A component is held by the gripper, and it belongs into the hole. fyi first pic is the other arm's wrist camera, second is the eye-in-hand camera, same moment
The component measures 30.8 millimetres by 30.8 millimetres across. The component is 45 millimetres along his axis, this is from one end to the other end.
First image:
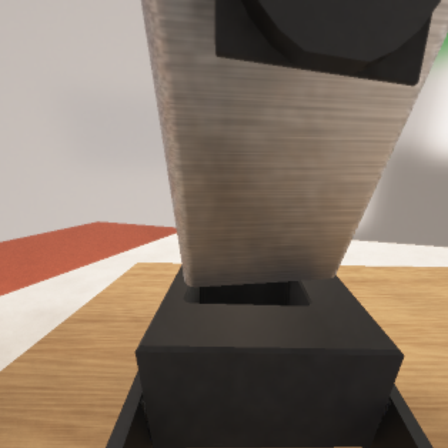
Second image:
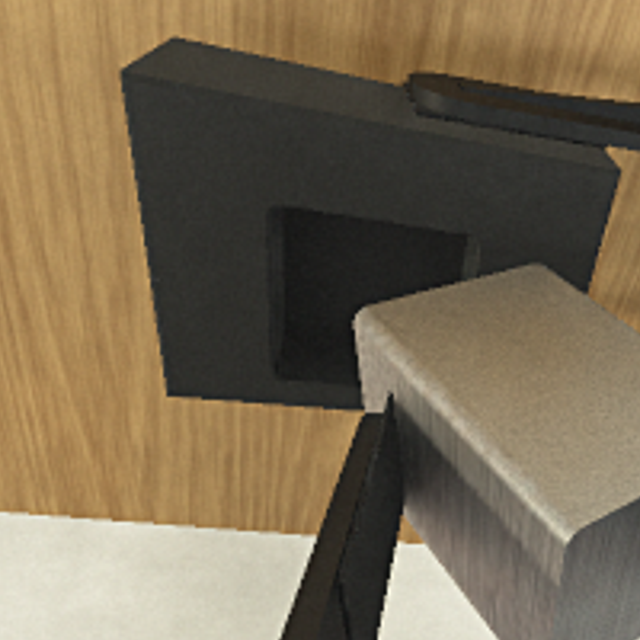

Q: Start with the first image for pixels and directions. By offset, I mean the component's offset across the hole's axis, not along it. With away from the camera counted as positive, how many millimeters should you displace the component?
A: 13.3 mm
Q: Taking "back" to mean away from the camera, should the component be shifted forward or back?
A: back
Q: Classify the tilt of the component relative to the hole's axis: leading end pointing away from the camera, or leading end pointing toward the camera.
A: Away
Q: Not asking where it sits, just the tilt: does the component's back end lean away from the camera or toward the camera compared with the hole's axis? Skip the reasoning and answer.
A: Toward
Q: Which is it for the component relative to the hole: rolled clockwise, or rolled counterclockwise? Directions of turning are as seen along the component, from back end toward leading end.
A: Counterclockwise
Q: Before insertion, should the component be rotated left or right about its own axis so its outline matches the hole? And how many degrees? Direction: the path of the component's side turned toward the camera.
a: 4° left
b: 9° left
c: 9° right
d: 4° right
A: b
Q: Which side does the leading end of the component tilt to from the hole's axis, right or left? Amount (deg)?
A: Left, 3°
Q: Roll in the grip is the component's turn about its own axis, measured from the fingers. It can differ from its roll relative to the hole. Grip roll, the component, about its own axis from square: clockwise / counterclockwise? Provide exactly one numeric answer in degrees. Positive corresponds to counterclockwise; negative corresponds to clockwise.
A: -1
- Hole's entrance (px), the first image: x=247, y=281
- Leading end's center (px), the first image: x=252, y=230
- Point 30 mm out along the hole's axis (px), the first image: x=251, y=159
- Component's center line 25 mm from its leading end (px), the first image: x=267, y=90
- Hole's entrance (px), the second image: x=372, y=312
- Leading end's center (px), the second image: x=458, y=374
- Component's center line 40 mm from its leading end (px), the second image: x=631, y=543
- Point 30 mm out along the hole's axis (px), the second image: x=364, y=420
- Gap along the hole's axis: 16.7 mm
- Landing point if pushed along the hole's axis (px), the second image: x=452, y=321
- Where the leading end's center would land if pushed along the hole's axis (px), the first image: x=249, y=300
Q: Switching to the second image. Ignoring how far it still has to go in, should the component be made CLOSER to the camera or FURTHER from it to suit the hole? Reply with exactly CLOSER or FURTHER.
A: CLOSER
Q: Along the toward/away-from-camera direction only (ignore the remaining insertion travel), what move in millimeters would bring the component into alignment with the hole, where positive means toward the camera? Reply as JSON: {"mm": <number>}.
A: {"mm": 1.4}
